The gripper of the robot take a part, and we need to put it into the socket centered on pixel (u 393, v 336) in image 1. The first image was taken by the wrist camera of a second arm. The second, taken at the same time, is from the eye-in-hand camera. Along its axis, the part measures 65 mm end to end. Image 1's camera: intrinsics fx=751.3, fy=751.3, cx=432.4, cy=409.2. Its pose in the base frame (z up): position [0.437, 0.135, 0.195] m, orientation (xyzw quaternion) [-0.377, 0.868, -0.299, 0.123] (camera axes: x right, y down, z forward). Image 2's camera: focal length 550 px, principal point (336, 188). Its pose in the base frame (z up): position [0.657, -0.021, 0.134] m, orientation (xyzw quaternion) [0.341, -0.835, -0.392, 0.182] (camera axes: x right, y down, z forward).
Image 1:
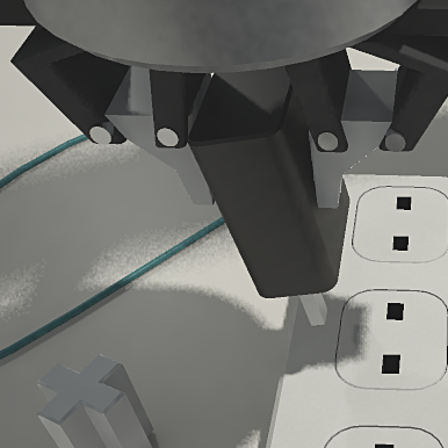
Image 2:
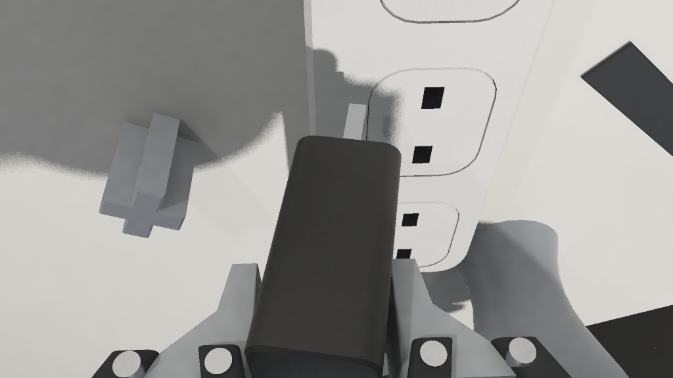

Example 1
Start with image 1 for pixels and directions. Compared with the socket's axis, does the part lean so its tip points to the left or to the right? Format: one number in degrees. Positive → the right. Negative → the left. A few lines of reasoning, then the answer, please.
Tip at (324, 292)
50 mm back along its center line: (268, 144)
If it were straight, that would be at (303, 143)
The difference has a component of 35.1 px to the left
At about 4.09 px/mm, that's 35.1 / 4.09 = 8.6 mm
Its back end leans asin(8.6 / 50) = 10° that way, so its tip points to the right
=> 10
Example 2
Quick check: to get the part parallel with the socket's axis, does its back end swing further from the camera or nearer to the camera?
Nearer
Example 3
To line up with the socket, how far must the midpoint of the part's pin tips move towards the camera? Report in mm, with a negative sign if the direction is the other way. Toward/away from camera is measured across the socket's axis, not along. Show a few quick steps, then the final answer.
Image 1: tip at (324, 292), socket at (393, 336)
Image 2: tip at (356, 144), socket at (427, 128)
Let g be the gap along the axis, d the offset away from image 1's camera, and s the offset to the right in image 1
s ≈ -19.4 mm
In image 1 it looks 14.1 mm out along the axis: 0.69 g + 0.73 d + 0.04 s = 14.1
In image 2 it looks 0.3 mm out along the axis: 0.72 g - 0.69 d + 0.08 s = 0.3
Solving: g = 11.6 mm, d = 9.4 mm
=> 9.4
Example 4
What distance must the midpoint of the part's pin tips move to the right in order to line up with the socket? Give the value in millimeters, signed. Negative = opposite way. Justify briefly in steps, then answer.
Tip at (324, 292), socket at (393, 336)
Gap along the axis ≈ 11.7 mm
Pushed straight in, it lands at (328, 319)
Its miss has a component of 63.2 px to the left
Scale that way ≈ 3.25 px/mm
Offset = 63.2 / 3.25 = 19.4 mm
=> 19.4
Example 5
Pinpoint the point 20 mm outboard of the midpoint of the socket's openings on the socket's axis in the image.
(391, 288)
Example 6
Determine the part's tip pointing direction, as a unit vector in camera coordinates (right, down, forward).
[0.16, 0.61, 0.77]
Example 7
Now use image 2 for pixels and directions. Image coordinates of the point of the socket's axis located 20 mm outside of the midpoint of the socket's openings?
(438, 183)
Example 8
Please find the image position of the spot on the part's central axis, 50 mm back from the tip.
(327, 325)
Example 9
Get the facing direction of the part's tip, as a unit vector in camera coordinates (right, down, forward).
[0.14, -0.77, 0.62]
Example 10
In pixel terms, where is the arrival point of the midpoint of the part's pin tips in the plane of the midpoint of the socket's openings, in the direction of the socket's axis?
(353, 112)
